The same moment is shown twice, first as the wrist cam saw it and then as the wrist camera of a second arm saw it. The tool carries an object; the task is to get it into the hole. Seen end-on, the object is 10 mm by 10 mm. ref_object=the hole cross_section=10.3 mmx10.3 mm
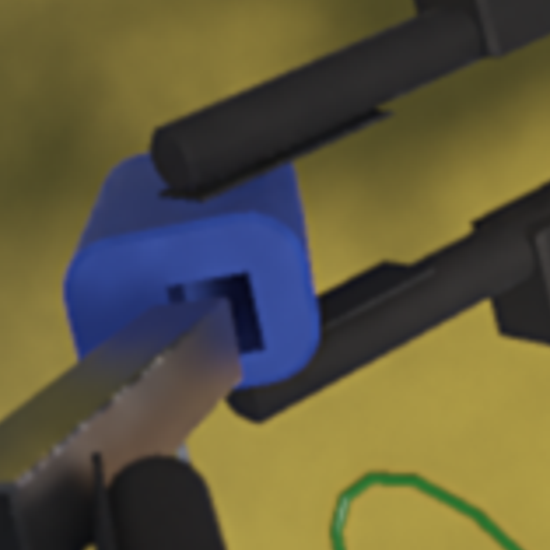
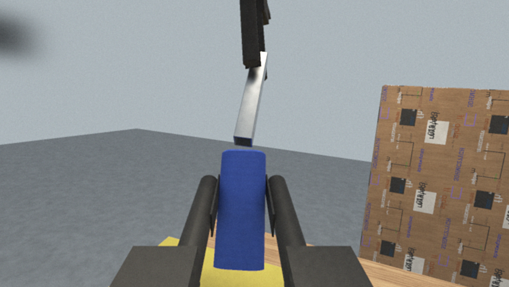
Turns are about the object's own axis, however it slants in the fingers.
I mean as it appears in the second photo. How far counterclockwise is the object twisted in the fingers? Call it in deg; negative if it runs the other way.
-10.6
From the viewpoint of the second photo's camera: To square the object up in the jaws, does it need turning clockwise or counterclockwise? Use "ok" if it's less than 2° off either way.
Counterclockwise
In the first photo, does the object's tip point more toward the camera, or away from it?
Away
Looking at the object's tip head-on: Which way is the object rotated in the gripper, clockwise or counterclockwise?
Clockwise
